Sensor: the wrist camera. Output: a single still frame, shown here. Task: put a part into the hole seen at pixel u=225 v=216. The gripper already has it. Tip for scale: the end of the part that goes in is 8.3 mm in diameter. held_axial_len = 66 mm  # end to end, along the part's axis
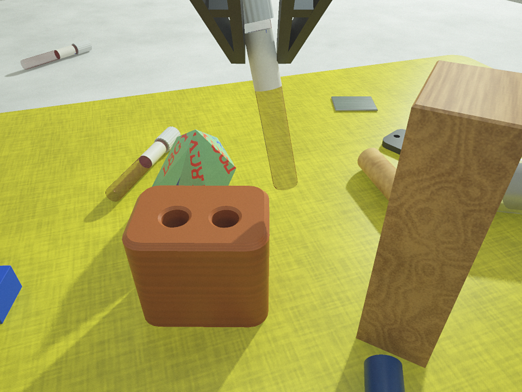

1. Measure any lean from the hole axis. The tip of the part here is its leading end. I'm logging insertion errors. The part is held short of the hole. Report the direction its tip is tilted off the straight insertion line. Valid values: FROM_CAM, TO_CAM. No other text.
TO_CAM
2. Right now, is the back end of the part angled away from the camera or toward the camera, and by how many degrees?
Away from the camera, 13 degrees
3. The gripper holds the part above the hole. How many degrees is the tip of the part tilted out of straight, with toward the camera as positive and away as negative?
+13°
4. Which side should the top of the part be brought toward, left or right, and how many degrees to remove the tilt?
Right, 11°
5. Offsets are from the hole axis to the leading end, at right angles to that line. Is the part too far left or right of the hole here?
right
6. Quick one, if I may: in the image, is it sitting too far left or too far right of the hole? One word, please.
right
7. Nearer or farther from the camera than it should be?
farther
